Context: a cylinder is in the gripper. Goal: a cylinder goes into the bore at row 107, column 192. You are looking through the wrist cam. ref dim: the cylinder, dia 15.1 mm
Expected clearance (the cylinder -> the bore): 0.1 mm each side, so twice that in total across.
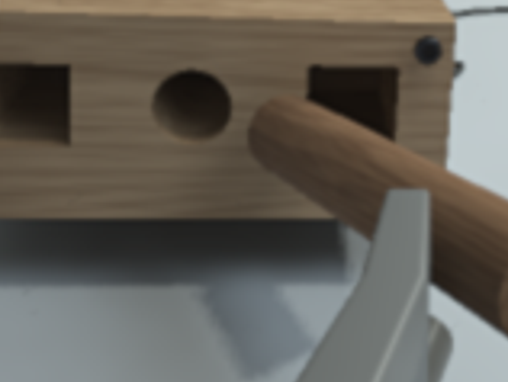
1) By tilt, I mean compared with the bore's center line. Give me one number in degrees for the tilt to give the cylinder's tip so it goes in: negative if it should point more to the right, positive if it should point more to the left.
-20°

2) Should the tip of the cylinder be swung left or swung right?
It should be swung right.

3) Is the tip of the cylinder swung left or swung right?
It's swung left.

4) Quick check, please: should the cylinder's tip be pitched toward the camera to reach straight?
Yes

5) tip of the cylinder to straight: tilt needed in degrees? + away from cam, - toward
-10°

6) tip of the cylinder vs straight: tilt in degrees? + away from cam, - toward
+10°

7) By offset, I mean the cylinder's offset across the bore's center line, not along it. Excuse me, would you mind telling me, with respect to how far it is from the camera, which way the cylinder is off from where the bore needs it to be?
Too far from the camera

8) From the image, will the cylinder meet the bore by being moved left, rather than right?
Yes

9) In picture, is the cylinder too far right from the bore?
Yes

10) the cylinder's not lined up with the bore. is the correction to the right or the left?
to the left
